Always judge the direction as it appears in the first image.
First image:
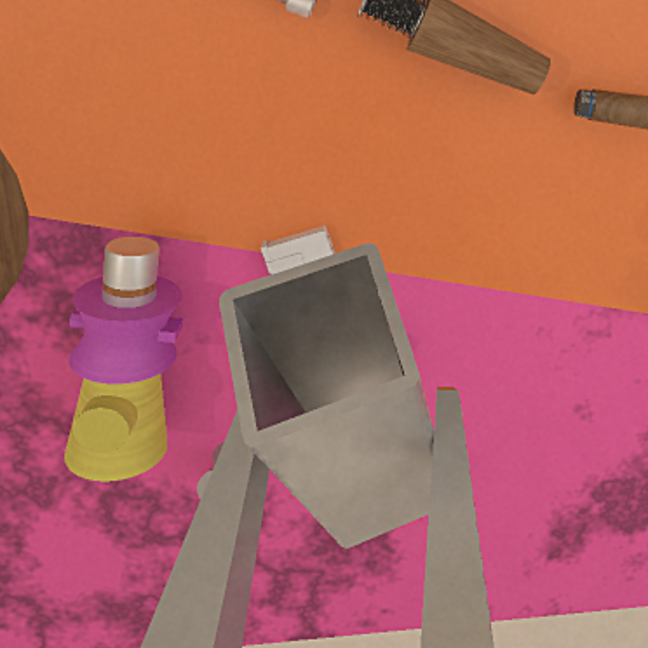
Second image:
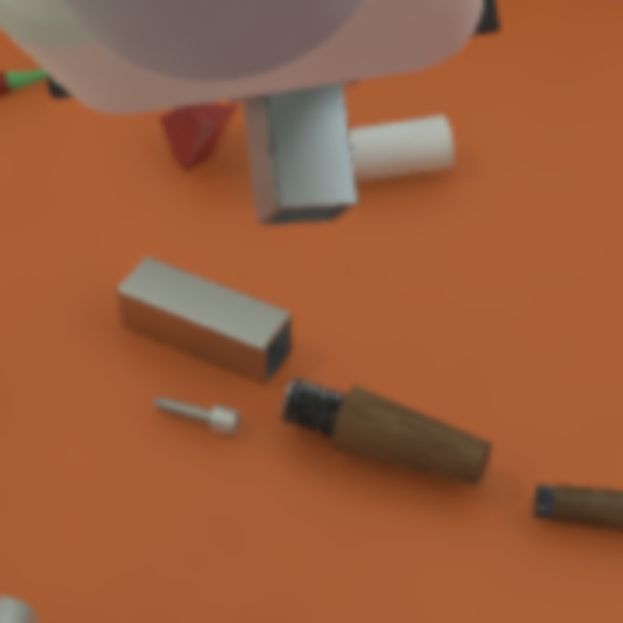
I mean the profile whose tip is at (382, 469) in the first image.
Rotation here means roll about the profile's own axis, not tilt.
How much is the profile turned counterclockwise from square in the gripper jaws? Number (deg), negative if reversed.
22
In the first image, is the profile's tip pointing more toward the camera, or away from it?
Away
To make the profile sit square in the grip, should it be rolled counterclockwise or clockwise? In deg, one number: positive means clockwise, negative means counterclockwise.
22
